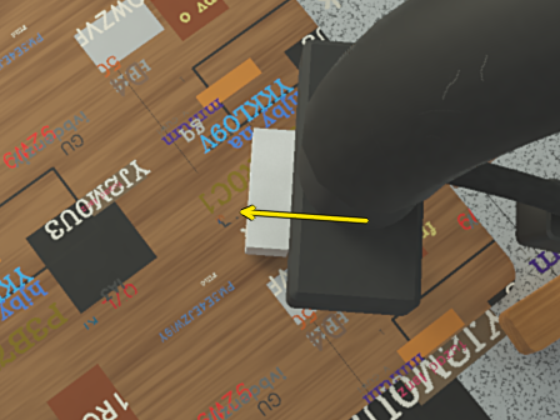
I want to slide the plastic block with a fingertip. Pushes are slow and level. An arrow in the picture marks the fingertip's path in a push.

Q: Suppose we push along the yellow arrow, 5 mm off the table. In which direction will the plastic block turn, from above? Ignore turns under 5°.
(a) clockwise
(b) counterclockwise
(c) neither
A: a
